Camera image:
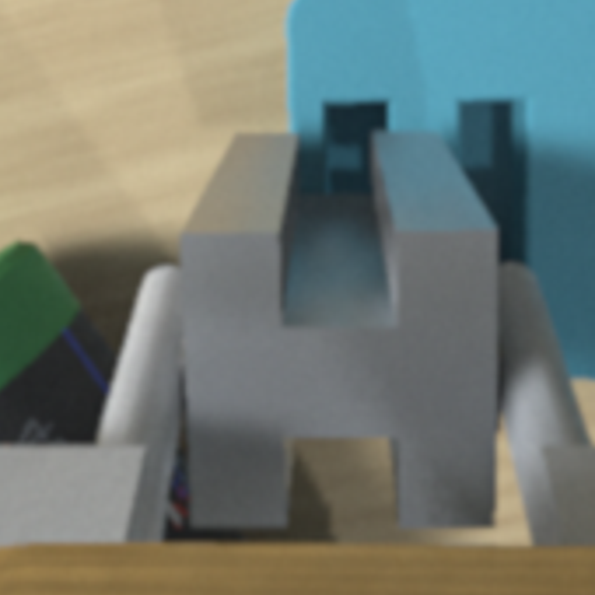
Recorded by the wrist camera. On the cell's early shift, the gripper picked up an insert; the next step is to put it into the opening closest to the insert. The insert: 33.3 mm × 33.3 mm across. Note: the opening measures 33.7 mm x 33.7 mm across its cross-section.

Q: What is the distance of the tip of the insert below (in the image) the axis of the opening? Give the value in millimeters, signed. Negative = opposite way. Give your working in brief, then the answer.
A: Tip at [337, 230], opening at [426, 199]
Gap along the axis ≈ 5.4 mm
Pushed straight in, it lands at [337, 222]
Its miss has a component of 24.2 px toward the bottom of the picture
Scale that way ≈ 5.68 px/mm
Offset = 24.2 / 5.68 = 4.3 mm
Final answer: 4.3

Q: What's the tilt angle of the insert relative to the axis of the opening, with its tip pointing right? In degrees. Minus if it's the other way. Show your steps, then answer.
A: Tip at [337, 230]
50 mm back along its center line: [339, 334]
If it were straight, that would be at [330, 337]
The difference has a component of 9.1 px right
At about 8.28 px/mm, that's 9.1 / 8.28 = 1.1 mm
Its rear end leans asin(1.1 / 50) = 1° that way, so its tip points left
Final answer: -1

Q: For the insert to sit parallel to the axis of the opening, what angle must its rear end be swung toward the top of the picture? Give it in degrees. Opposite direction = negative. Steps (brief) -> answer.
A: Tip at [337, 230]
50 mm back along its center line: [339, 334]
If it were straight, that would be at [330, 337]
The difference has a component of 2.9 px toward the top of the picture
At about 7.9 px/mm, that's 2.9 / 7.9 = 0.4 mm
Its rear end leans asin(0.4 / 50) = 0° that way
Final answer: 0

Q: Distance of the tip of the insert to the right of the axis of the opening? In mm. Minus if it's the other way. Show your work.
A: Tip at [337, 230], opening at [426, 199]
Gap along the axis ≈ 5.4 mm
Pushed straight in, it lands at [337, 222]
Its miss has a component of 88.0 px left
Scale that way ≈ 5.85 px/mm
Offset = 88.0 / 5.85 = 15.0 mm
Final answer: -15.0

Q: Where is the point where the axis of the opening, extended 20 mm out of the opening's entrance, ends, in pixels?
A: [434, 229]

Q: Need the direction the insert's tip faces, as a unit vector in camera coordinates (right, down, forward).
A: [0.06, -0.15, 0.99]
